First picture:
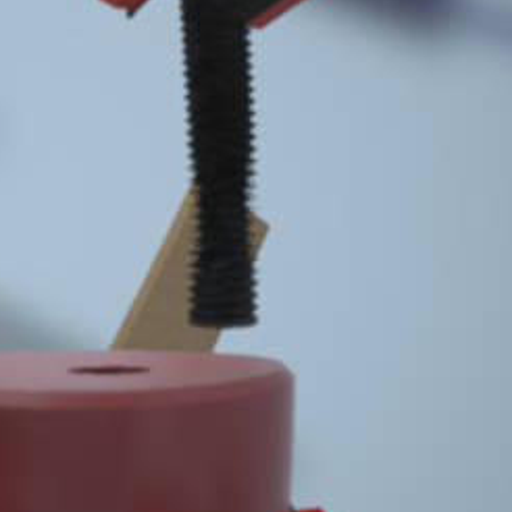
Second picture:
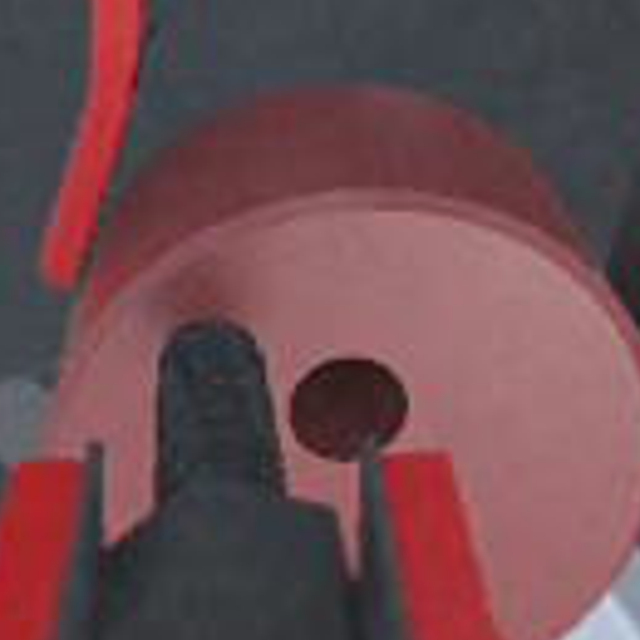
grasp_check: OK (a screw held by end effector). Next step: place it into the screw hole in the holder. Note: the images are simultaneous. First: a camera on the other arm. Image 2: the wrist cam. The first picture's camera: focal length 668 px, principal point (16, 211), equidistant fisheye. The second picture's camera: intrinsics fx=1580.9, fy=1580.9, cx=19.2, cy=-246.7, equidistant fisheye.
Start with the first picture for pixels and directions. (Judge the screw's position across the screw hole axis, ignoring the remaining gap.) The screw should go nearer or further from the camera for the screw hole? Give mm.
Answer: Further, 1.5 mm.
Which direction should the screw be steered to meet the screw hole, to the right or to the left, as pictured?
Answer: It should be steered to the left.
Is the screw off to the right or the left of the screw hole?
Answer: It's off to the right.
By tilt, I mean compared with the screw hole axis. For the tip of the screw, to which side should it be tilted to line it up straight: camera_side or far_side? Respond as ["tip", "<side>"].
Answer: ["tip", "camera_side"]
